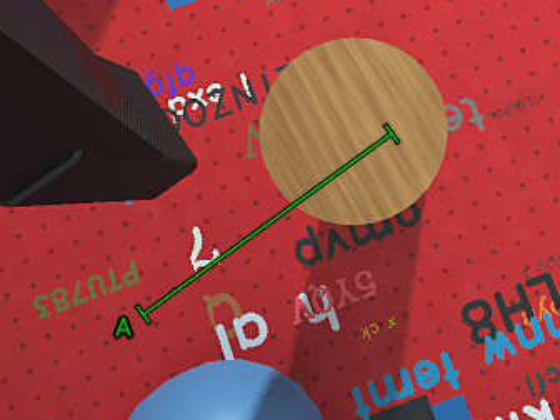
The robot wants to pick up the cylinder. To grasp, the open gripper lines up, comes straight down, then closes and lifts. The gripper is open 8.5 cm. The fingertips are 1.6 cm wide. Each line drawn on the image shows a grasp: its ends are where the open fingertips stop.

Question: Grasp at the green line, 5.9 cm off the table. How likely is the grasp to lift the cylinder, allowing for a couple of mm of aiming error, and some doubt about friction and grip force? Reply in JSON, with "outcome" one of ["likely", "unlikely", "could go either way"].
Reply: {"outcome": "unlikely"}
